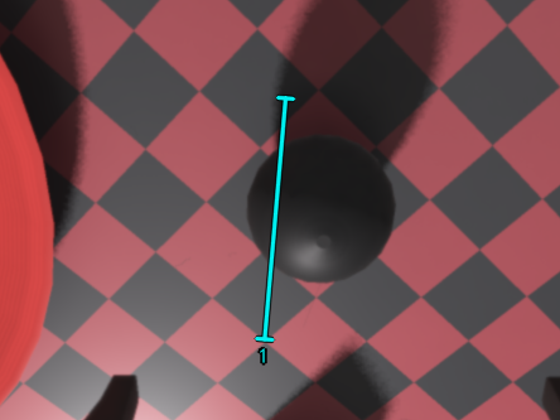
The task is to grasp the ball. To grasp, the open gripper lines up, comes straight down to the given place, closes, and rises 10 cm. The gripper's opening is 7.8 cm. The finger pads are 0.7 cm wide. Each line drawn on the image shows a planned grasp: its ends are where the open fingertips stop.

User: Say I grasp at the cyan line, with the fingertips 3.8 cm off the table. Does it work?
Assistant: No
